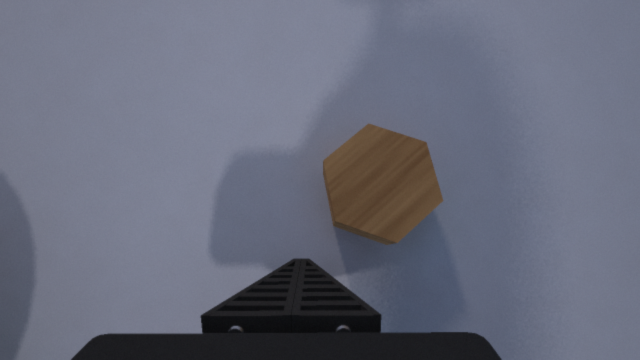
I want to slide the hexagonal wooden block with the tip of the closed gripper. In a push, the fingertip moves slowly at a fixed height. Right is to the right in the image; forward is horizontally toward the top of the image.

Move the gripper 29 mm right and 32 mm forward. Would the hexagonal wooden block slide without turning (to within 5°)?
Yes.

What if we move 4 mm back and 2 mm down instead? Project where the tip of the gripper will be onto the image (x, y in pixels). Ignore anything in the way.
[301, 281]

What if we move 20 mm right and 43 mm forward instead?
[339, 192]

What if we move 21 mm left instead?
[262, 274]
